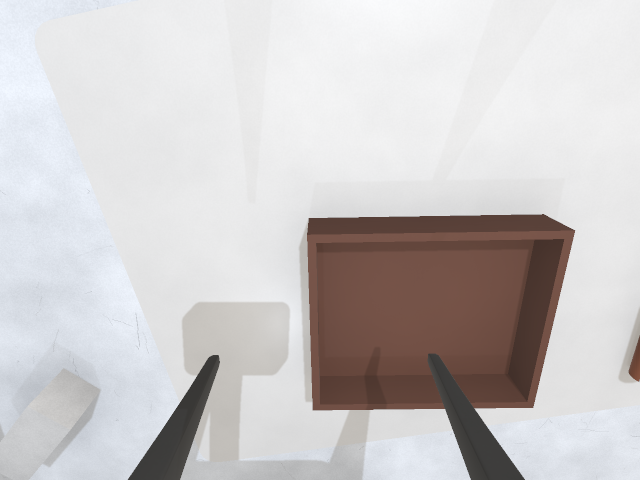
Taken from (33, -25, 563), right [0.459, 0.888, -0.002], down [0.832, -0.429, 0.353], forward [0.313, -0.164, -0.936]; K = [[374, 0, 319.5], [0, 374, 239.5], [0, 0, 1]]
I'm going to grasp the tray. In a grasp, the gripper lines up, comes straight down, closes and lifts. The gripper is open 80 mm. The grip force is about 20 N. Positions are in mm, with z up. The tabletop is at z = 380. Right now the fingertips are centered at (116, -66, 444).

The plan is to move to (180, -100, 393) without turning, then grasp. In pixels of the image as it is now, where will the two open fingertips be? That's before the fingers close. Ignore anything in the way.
(253, 403) and (390, 402)

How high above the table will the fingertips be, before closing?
13 mm

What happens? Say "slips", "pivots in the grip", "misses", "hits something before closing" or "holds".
misses

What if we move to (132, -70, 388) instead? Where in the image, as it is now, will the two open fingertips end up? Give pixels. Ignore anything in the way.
(256, 315) and (404, 313)

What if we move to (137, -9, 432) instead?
(374, 323) and (571, 321)

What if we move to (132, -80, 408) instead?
(231, 345) and (394, 343)

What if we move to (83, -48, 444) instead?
(213, 269) and (443, 267)

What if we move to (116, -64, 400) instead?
(245, 299) and (408, 298)

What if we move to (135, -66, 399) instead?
(261, 327) and (417, 326)

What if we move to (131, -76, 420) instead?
(232, 356) and (406, 354)
